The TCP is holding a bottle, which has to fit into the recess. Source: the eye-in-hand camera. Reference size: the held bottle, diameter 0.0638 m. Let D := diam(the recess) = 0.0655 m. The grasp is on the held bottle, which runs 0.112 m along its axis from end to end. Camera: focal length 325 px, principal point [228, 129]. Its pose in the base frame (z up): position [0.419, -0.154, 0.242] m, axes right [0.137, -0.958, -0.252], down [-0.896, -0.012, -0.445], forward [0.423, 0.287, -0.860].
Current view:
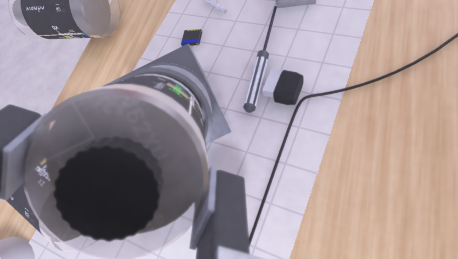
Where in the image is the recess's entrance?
[157, 122]
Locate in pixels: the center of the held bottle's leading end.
[153, 123]
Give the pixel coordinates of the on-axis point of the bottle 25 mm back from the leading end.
[148, 132]
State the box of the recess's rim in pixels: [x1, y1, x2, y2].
[108, 74, 205, 168]
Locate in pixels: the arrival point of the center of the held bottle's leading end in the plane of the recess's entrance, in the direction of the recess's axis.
[156, 120]
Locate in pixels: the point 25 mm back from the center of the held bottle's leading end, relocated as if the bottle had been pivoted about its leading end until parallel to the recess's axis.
[146, 132]
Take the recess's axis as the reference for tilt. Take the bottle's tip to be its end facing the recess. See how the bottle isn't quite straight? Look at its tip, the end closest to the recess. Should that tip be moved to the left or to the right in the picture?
Right
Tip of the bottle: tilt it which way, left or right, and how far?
2° to the right
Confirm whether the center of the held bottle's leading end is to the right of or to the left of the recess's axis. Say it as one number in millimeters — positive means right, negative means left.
-0.5
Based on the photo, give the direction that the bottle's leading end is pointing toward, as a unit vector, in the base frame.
[0.59, 0.37, -0.72]
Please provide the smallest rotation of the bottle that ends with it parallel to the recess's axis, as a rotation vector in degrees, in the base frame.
[-1, 0, -1]
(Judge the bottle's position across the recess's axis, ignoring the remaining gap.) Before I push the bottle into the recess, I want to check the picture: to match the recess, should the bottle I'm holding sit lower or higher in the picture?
lower
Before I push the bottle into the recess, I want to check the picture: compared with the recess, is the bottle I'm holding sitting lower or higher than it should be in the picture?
higher
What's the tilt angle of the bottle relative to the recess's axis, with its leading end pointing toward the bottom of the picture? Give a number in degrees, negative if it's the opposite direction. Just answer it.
0
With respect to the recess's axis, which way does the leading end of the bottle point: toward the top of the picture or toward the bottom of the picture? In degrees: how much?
0°
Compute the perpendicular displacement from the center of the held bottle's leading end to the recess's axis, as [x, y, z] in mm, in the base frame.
[-1.3, -0.4, -1.3]
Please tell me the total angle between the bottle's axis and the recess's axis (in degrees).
2
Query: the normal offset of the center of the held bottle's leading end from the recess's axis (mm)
1.9
